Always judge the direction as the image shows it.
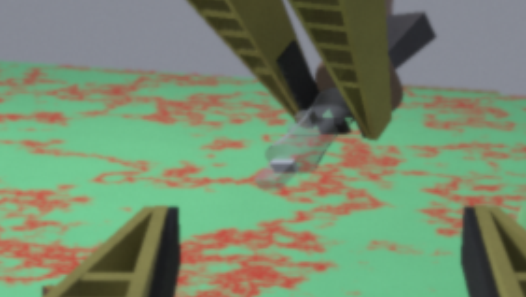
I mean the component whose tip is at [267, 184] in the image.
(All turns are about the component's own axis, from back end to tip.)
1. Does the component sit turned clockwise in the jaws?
No
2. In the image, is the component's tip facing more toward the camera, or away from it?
Toward
